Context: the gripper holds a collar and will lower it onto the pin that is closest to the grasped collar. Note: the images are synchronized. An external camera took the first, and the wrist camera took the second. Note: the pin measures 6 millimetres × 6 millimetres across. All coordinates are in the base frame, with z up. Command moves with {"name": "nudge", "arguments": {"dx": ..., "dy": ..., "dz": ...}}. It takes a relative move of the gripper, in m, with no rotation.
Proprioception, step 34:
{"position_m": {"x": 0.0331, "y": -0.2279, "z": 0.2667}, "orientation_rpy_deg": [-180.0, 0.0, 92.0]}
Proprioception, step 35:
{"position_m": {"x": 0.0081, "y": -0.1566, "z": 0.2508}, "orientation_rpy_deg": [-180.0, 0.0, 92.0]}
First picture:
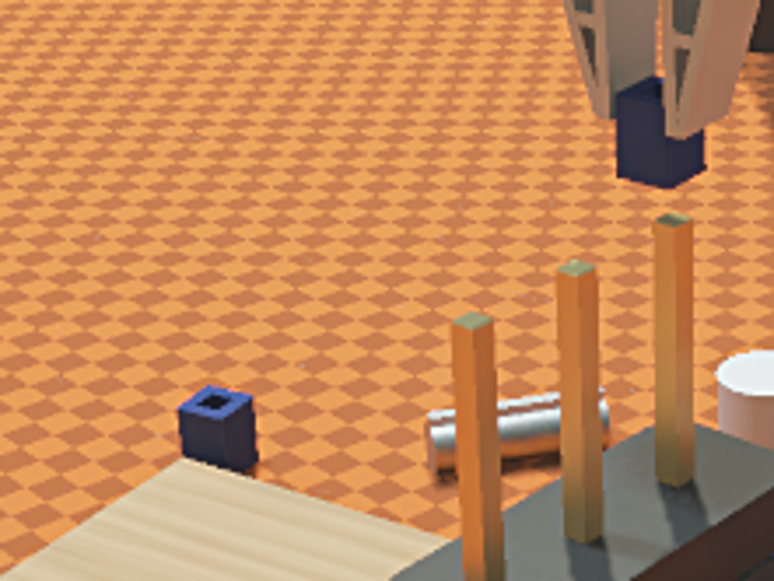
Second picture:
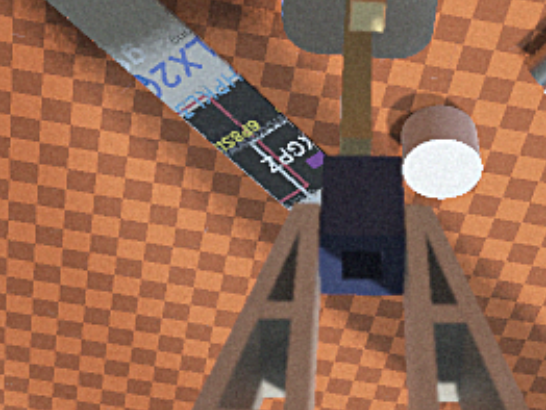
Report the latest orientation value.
[-180.0, 0.0, 92.0]
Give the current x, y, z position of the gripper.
{"x": 0.0081, "y": -0.1566, "z": 0.2508}
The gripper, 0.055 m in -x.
{"name": "nudge", "arguments": {"dx": -0.0550, "dy": 0.0000, "dz": 0.0000}}
